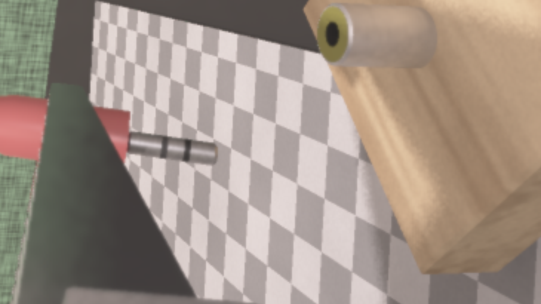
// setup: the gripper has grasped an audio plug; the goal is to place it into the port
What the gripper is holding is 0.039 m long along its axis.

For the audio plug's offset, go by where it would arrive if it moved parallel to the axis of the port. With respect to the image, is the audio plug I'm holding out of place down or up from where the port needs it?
down
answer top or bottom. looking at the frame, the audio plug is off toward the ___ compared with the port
bottom
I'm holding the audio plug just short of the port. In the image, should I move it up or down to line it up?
up
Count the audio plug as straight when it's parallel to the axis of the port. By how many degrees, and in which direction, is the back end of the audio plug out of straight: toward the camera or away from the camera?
17°, away from the camera
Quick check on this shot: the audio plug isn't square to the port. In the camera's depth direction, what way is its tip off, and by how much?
Toward the camera, 17°
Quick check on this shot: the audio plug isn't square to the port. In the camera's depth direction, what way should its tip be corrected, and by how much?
Away from the camera, 17°
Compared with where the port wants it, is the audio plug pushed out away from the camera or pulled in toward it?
Pushed out
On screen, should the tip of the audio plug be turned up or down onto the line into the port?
up
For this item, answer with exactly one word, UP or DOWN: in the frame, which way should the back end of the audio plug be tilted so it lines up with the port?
DOWN
